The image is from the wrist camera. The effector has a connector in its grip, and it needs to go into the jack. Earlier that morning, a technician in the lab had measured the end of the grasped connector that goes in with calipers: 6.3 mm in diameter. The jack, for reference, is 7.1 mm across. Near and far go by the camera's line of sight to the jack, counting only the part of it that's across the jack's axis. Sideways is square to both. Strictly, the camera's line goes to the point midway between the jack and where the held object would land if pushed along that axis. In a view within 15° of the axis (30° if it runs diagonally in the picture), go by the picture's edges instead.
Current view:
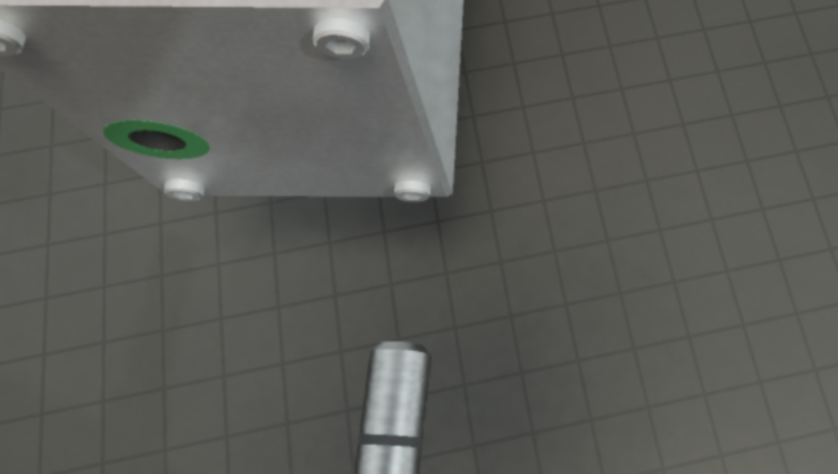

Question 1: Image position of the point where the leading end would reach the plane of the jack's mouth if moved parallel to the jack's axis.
(420,96)

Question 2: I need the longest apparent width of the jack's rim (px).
59 px

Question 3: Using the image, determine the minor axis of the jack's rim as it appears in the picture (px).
19 px

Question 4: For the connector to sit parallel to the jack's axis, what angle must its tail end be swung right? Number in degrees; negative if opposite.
2

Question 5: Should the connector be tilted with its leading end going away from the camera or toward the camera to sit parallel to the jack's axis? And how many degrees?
away, 1 degree

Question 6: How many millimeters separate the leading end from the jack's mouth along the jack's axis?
29.0 mm

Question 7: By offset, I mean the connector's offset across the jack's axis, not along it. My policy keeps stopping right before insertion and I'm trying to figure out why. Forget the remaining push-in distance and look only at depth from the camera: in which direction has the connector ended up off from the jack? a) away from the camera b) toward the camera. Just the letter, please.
b

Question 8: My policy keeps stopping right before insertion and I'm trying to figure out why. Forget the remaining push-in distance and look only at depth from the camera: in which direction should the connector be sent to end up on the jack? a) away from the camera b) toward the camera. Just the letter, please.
a

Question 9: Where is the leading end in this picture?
(402,344)

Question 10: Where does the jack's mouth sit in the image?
(157,140)

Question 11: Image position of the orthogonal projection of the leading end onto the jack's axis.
(110,362)

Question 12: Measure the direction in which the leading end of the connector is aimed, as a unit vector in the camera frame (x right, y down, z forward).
[0.05, -0.92, 0.38]
